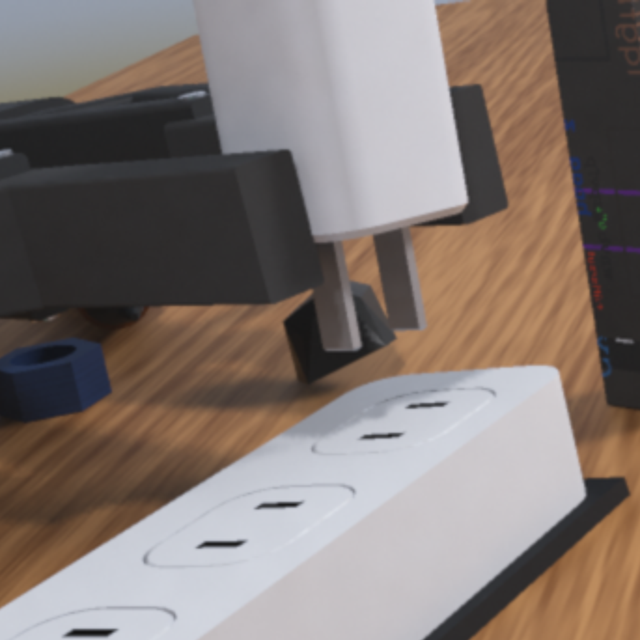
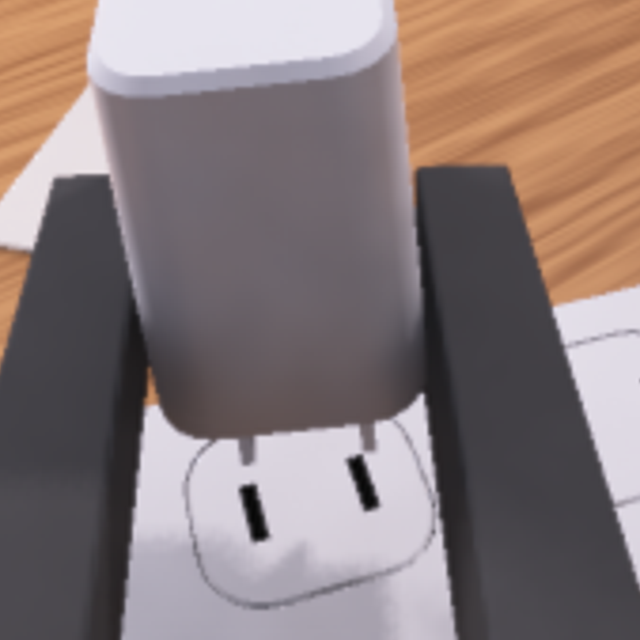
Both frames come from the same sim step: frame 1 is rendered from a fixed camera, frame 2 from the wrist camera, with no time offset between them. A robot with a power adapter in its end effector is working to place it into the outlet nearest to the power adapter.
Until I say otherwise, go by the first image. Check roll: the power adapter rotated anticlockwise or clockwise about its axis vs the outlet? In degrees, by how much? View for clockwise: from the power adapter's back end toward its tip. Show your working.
Across its tip, its midline runs from (338, 351) to (412, 328)
Matched to the outlet, that would run from (348, 351) to (403, 329)
So it's rolled about 14° clockwise
So: clockwise, 14 deg
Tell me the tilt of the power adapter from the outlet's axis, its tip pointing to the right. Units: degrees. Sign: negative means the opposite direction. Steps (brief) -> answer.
Tip at (376, 339)
30 mm back along its center line: (337, 127)
If it were straight, that would be at (323, 131)
The difference has a component of 14.2 px to the right
At about 7.33 px/mm, that's 14.2 / 7.33 = 1.9 mm
Its back end leans asin(1.9 / 30) = 4° that way, so its tip points to the left
So: -4
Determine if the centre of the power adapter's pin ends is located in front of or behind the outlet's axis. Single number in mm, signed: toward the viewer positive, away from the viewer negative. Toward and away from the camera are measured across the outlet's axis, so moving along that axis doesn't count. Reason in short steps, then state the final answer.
The first image: tip at (376, 339), outlet at (404, 420)
The second image: tip at (308, 433), outlet at (309, 497)
Let g be the gap along the axis, d the offset away from the first image's camera, and s the offset to the right in the first image
s ≈ -1.1 mm
In the first image it looks 12.0 mm out along the axis: 0.97 g + 0.26 d = 12.0
In the second image it looks 5.8 mm out along the axis: 0.6 g - 0.62 d + 0.5 s = 5.8
Solving: g = 12.0 mm, d = 1.4 mm
So: -1.4
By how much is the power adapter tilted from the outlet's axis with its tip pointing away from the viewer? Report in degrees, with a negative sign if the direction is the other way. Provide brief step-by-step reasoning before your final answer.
If it were straight, the power adapter would be seen about 77° from end-on
It's seen about 82° from end-on
Its back end leans 82 - 77 = 5° away from the viewer, so its tip points toward the viewer
So: -5
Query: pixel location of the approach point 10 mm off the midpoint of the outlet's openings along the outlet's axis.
(388, 353)
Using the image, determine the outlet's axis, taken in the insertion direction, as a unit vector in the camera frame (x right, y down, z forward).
[0.20, 0.93, 0.30]
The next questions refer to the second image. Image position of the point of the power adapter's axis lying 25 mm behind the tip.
(282, 258)
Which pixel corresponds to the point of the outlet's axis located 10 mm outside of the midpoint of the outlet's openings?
(308, 432)
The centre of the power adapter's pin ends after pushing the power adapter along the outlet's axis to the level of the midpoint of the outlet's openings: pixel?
(309, 512)
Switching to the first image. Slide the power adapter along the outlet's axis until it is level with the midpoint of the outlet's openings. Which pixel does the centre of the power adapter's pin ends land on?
(396, 419)
